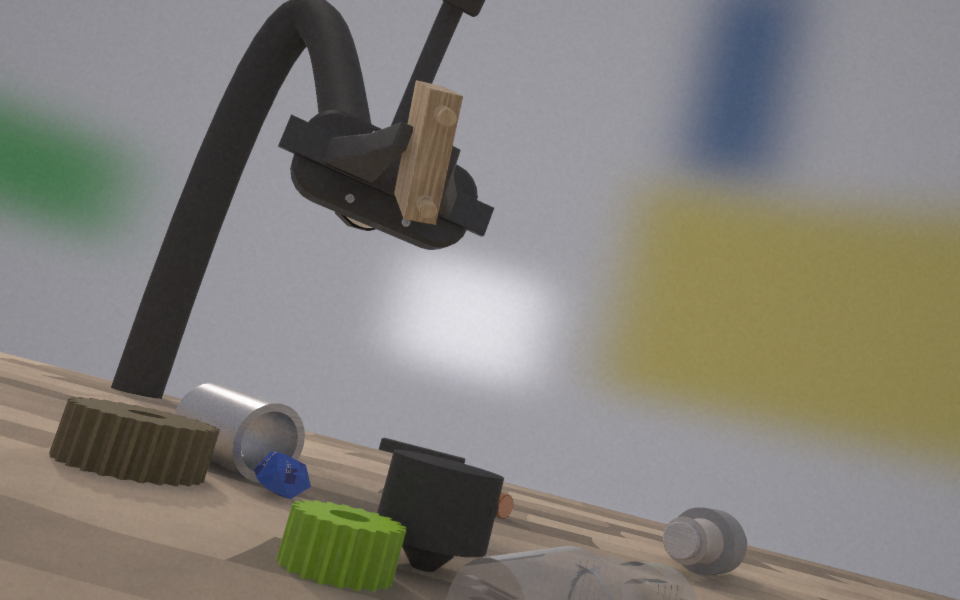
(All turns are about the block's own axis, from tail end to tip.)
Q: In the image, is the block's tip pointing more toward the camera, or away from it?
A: Toward
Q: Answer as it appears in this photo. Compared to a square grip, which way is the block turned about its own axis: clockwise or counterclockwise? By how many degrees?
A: Counterclockwise, 13.3 degrees
